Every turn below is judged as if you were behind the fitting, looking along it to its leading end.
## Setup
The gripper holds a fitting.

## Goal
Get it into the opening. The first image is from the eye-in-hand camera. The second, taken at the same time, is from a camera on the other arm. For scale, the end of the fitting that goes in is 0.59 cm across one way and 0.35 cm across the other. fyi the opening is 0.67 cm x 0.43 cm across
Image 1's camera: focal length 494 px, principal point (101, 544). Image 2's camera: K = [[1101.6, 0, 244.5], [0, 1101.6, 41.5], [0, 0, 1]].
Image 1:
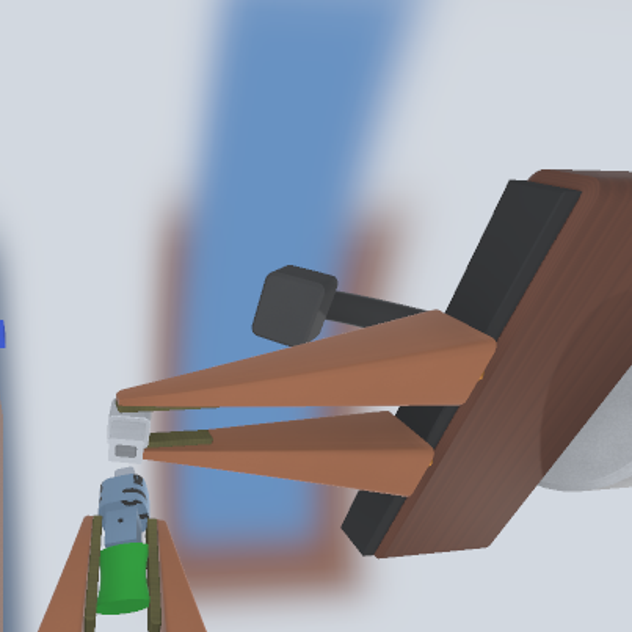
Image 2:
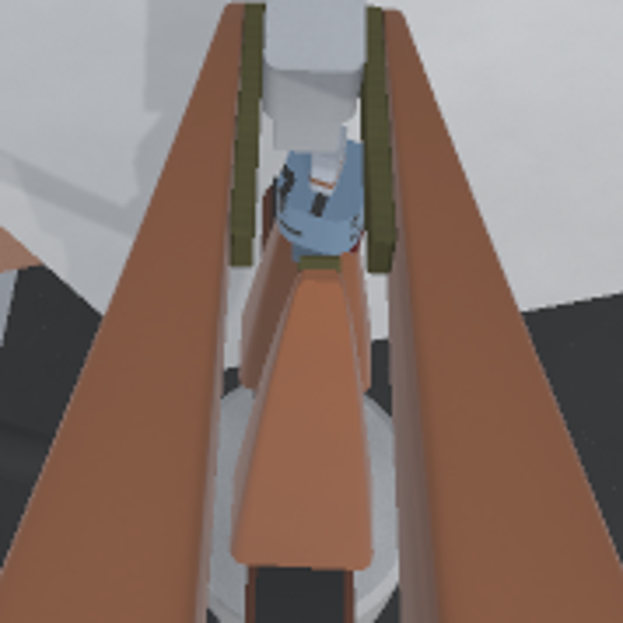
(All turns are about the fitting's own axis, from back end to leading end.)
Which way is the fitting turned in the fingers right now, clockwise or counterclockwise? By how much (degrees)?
18° counterclockwise
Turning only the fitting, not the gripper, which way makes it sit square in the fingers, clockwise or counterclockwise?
clockwise
